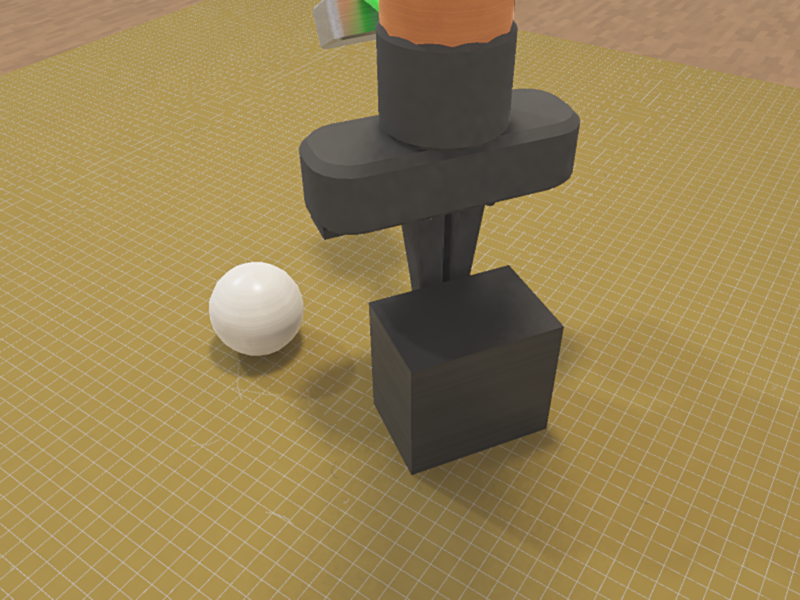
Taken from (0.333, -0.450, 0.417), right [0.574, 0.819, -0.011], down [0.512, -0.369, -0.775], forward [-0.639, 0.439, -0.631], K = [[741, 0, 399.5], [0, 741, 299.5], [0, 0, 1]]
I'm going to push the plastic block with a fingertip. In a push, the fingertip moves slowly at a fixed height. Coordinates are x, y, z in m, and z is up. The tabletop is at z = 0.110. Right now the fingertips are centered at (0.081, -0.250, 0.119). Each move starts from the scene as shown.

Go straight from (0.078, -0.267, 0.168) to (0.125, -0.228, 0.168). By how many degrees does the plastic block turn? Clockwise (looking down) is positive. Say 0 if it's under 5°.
28

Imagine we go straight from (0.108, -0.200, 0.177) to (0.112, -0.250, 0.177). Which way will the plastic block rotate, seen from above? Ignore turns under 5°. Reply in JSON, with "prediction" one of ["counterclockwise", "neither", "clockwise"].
{"prediction": "counterclockwise"}

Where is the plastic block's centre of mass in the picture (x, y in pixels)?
(461, 367)
